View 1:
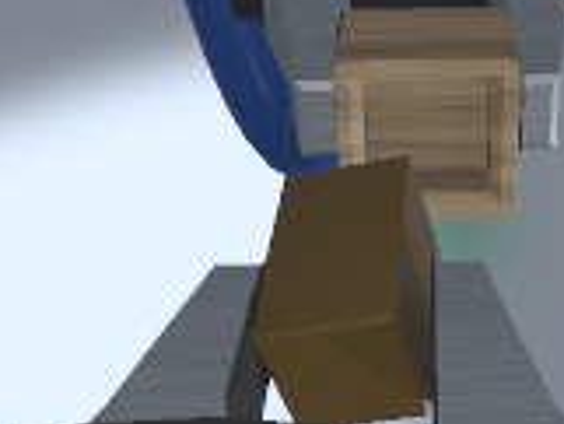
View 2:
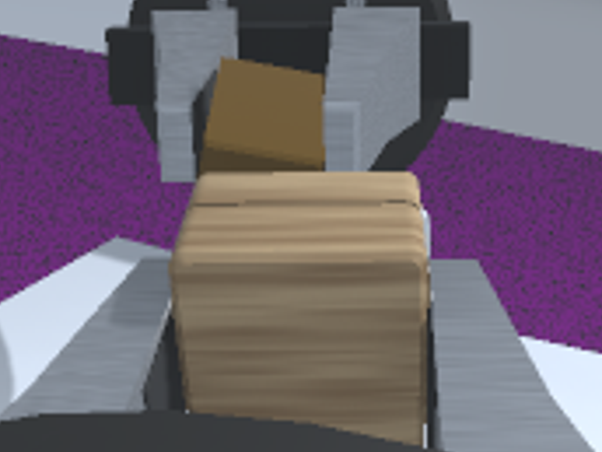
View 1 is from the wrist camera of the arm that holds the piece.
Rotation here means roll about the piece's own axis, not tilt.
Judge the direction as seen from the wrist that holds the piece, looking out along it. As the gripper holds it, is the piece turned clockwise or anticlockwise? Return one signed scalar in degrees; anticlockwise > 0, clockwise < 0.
13

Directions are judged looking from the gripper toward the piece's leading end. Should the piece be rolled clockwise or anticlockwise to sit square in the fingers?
Clockwise
